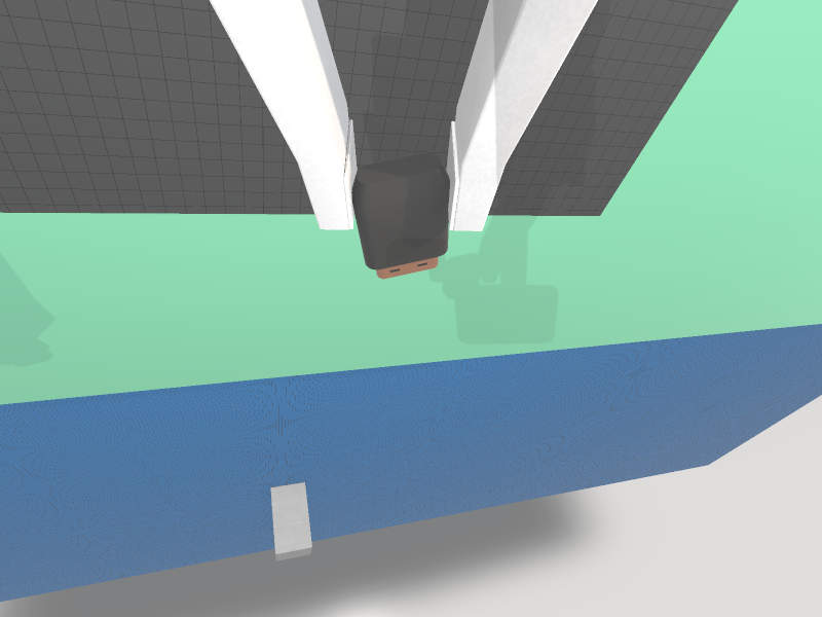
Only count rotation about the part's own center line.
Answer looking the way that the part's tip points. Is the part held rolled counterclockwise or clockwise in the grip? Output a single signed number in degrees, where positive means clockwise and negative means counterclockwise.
-13
